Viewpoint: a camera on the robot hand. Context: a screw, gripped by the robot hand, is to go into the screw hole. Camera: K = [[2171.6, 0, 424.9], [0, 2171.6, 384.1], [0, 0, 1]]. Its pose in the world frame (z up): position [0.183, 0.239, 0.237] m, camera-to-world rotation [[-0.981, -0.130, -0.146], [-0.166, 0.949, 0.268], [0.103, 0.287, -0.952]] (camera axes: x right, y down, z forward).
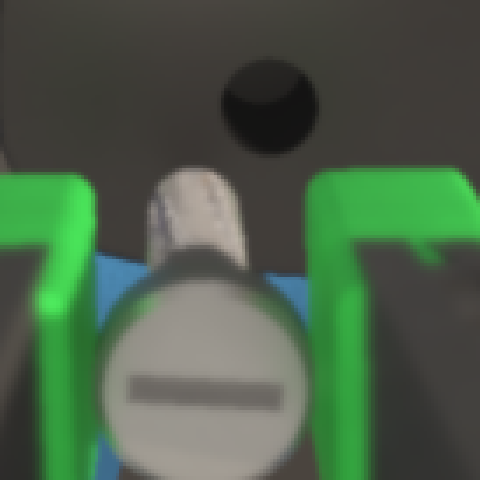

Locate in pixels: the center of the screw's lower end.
(193, 210)
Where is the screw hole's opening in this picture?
(269, 107)
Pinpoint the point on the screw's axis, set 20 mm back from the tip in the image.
(199, 294)
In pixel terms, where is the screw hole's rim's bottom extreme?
(270, 156)
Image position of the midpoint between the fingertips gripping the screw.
(203, 305)
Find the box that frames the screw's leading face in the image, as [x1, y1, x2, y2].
[150, 167, 236, 252]
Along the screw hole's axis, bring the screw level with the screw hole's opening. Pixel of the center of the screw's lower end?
(193, 174)
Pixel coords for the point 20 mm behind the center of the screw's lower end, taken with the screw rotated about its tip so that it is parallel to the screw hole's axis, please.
(194, 283)
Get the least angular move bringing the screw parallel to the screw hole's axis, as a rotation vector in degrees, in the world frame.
[2, 1, 0]
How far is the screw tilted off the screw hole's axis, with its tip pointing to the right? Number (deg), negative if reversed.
-1
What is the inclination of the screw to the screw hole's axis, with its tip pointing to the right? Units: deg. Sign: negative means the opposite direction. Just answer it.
-1
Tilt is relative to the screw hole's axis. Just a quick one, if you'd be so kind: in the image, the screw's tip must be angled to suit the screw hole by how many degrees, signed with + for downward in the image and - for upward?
+2°
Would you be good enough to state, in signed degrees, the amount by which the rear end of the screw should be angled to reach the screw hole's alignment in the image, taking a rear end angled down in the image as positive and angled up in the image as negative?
-2°
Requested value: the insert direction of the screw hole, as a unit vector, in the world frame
[0.00, 0.00, -1.00]
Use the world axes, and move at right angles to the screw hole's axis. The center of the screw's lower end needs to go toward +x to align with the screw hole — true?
no
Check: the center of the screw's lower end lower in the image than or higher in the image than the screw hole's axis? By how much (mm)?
5 mm lower
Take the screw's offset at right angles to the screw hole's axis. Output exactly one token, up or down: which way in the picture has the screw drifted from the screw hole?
down
